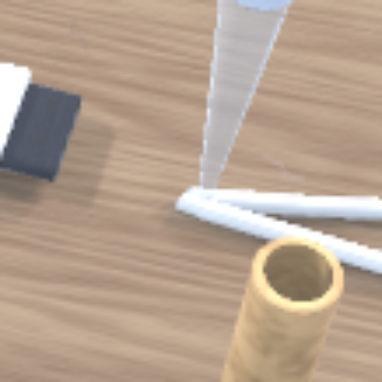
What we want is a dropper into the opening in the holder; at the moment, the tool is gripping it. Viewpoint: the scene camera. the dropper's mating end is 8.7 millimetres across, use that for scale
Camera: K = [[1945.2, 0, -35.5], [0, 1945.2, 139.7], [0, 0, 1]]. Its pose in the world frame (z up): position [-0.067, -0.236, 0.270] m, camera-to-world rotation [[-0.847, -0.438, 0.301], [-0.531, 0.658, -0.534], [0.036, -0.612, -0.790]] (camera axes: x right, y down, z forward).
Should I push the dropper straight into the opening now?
Not yet. Tilt the dropper's upper end 2.1 degrees away from the camera, pivoting on its tip. Move the dropper 15.0 mm right and 5.8 mm toward the camera. Then guide it straight in.
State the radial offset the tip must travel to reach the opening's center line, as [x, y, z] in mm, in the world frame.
[-16.0, 1.7, 0.0]
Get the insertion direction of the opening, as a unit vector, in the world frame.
[0.00, 0.00, -1.00]
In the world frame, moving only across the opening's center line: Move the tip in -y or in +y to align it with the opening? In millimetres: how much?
+y, 1.7 mm
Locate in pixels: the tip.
(204, 198)
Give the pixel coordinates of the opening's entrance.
(298, 272)
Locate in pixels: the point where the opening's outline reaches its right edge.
(333, 281)
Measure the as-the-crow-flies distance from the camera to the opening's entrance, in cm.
27.1 cm
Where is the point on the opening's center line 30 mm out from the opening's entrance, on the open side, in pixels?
(339, 138)
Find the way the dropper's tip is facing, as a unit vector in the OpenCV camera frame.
[-0.04, 0.58, 0.81]
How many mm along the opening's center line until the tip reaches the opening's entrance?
3.2 mm
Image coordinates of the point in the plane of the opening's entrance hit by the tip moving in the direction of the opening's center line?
(201, 211)
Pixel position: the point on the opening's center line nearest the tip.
(302, 259)
